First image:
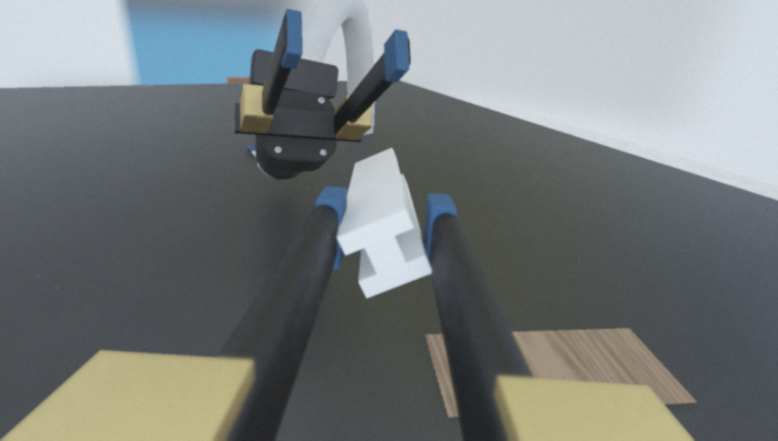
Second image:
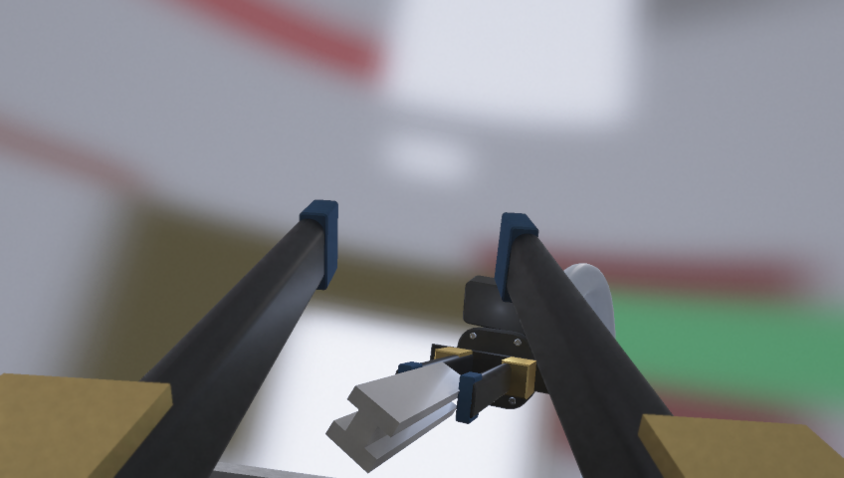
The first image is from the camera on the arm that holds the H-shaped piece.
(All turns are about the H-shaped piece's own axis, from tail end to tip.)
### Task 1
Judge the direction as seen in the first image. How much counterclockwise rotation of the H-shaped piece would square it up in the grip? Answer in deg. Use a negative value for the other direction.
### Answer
-26.4
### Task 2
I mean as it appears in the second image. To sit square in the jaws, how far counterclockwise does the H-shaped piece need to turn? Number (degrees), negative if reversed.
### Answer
26.4
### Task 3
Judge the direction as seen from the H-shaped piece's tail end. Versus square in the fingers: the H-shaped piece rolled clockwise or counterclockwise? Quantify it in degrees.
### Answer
counterclockwise, 26.4°
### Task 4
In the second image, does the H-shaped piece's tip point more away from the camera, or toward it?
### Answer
toward
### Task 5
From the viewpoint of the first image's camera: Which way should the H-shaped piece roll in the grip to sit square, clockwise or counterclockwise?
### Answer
clockwise
